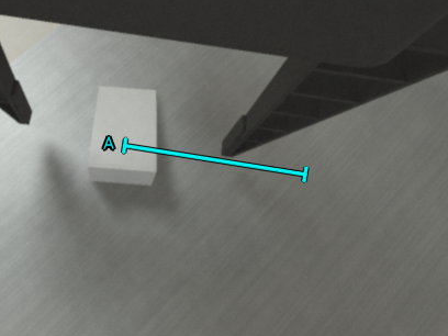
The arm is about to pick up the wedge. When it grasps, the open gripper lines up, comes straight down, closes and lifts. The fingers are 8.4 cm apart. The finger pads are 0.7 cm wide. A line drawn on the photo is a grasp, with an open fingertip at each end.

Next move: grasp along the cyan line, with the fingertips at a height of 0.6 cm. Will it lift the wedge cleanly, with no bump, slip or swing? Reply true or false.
false
